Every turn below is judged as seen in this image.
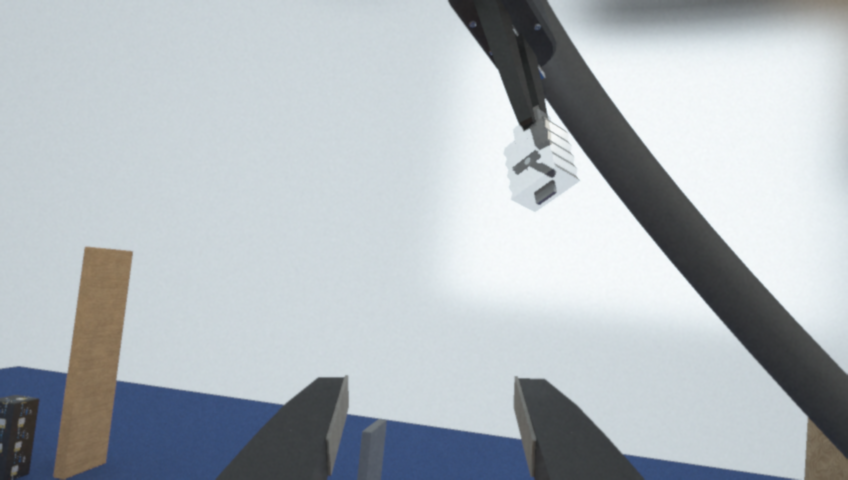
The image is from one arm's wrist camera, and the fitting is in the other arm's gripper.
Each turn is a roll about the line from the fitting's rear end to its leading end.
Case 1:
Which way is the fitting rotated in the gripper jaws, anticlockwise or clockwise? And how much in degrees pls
anticlockwise, 19°
